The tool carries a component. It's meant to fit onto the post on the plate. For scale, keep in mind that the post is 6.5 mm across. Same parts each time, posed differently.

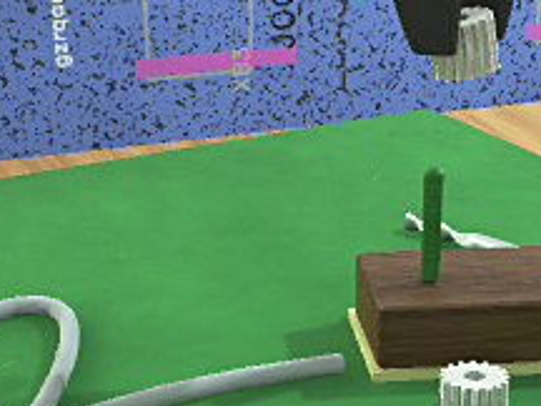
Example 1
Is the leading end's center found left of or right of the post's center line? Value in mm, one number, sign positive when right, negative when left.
8.6
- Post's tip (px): [434, 167]
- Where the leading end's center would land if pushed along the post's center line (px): [461, 153]

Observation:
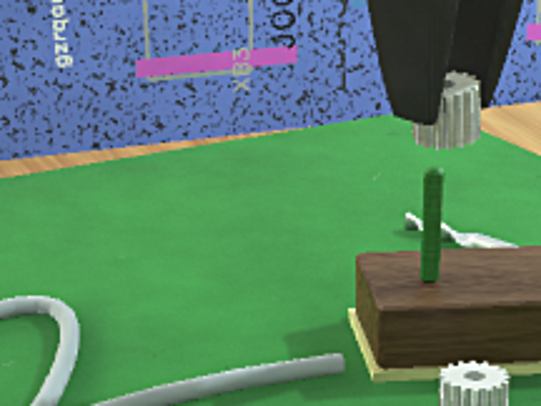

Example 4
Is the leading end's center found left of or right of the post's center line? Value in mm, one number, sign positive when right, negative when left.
3.5
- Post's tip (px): [434, 167]
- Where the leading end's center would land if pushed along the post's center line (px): [445, 170]

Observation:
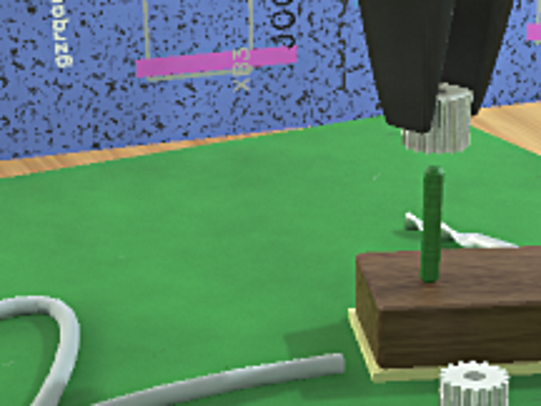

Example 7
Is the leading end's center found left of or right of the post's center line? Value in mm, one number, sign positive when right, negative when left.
0.0
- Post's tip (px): [434, 167]
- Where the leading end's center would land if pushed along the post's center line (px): [434, 167]

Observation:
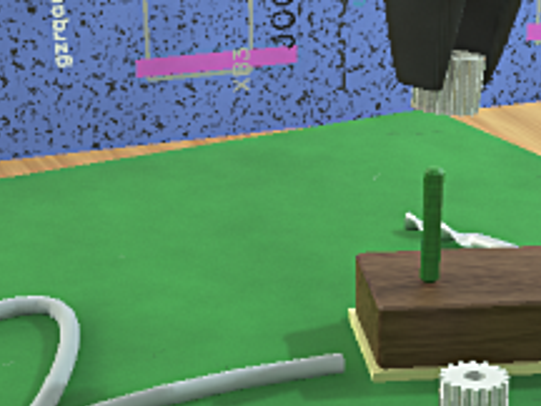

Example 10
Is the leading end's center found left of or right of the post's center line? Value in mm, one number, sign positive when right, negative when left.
2.3
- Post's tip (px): [434, 167]
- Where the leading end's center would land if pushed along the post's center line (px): [441, 169]

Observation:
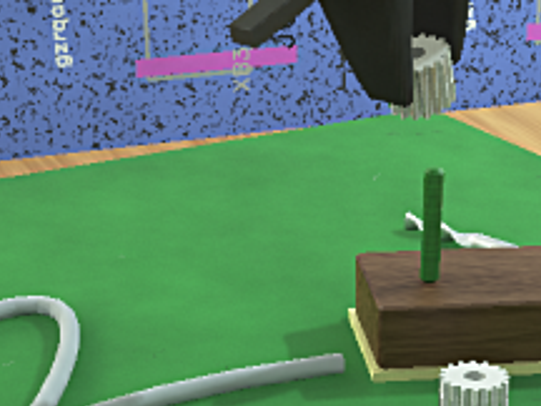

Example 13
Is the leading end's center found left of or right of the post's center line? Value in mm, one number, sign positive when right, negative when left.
-4.6
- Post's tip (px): [434, 167]
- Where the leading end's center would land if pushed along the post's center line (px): [419, 167]

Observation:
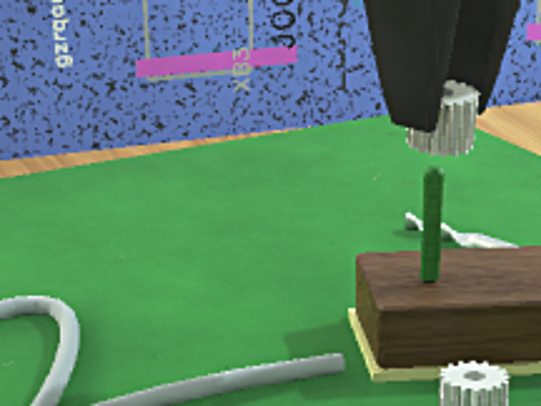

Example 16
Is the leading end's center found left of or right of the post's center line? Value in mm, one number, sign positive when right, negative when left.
1.3
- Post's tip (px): [434, 167]
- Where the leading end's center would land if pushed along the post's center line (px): [438, 168]
